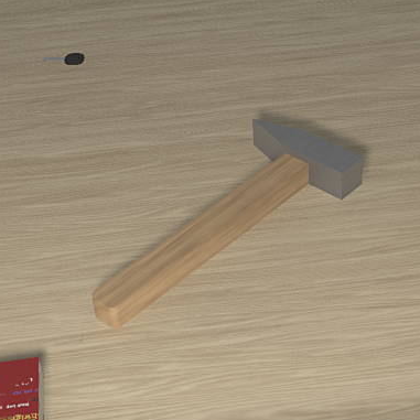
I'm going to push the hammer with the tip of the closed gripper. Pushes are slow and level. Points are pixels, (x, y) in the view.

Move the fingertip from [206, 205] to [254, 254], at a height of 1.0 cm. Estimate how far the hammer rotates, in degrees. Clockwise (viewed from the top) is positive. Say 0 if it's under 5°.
-31
